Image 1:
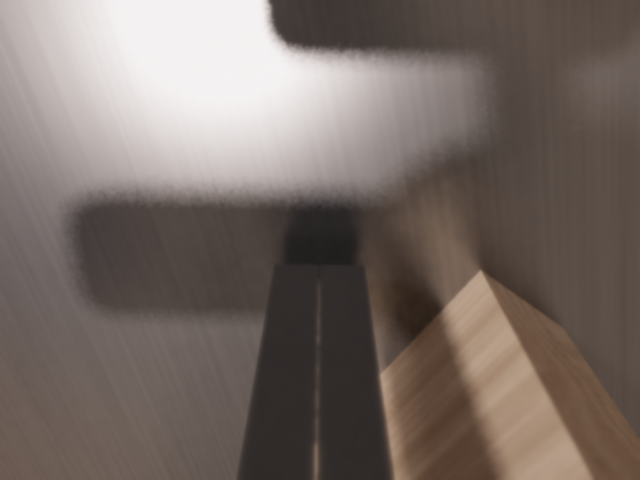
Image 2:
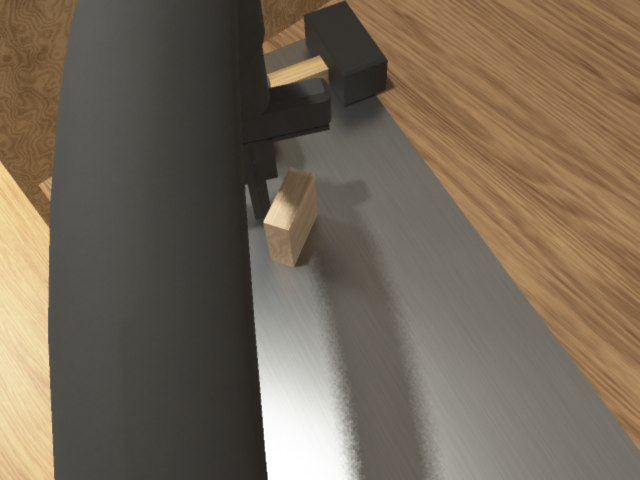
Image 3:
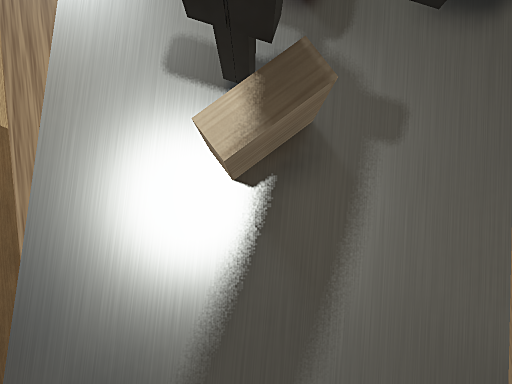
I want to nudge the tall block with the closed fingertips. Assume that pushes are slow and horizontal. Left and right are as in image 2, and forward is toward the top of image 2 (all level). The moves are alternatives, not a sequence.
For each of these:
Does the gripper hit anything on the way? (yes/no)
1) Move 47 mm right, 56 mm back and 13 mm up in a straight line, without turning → yes
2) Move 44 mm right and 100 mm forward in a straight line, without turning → no
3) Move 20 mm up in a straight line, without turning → no
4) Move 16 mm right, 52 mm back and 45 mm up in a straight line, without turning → yes
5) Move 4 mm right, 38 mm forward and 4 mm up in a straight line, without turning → no
